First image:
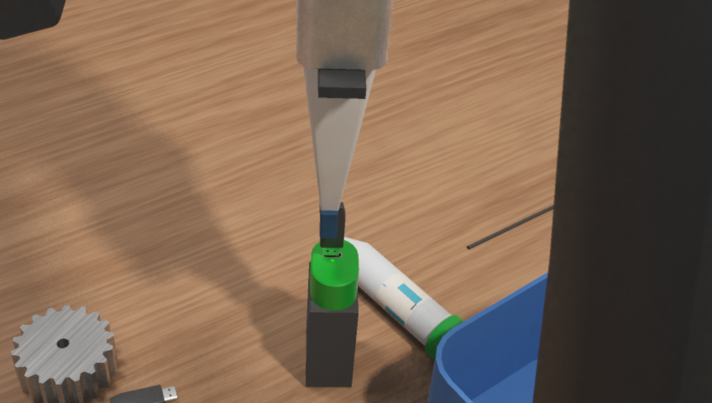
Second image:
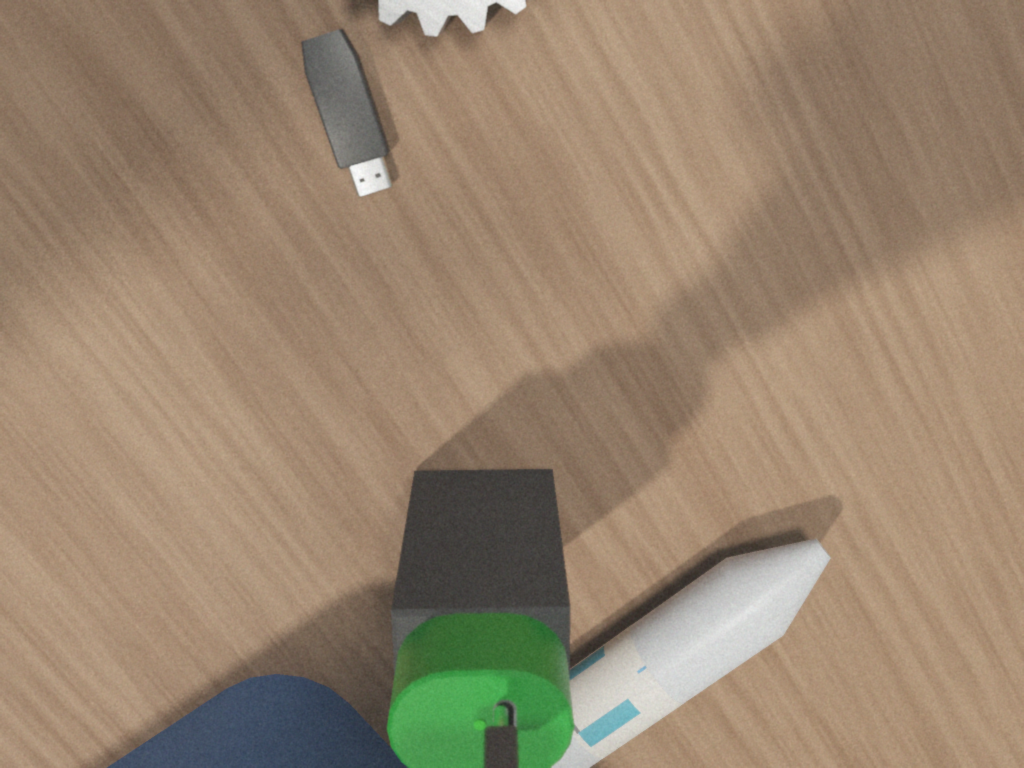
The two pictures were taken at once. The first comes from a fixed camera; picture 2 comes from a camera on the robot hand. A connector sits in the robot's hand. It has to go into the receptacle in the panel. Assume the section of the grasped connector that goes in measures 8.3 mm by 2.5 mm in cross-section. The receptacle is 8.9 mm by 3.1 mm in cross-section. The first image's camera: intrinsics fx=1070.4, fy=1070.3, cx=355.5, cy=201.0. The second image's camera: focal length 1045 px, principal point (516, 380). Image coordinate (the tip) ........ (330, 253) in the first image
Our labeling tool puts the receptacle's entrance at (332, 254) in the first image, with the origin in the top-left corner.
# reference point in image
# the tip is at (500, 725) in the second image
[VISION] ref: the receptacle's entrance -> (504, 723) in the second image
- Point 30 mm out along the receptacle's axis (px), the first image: (334, 211)
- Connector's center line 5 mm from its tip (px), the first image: (331, 246)
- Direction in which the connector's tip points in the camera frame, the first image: [-0.06, 0.71, 0.70]
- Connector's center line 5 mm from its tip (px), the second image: (501, 744)
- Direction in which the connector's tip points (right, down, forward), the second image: [-0.02, -0.34, 0.94]
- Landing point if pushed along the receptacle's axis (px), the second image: (500, 720)
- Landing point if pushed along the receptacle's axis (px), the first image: (330, 255)

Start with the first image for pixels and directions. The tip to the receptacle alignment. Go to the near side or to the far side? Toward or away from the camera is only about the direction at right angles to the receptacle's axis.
Far side

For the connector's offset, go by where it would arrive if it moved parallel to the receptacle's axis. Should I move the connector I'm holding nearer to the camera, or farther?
I should move it farther.

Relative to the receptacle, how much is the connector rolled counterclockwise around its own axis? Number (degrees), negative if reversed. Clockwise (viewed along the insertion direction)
0

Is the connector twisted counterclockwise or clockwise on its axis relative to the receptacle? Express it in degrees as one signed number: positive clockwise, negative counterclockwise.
0

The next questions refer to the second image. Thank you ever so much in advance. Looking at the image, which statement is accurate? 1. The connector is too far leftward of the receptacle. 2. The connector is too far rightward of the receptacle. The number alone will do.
1
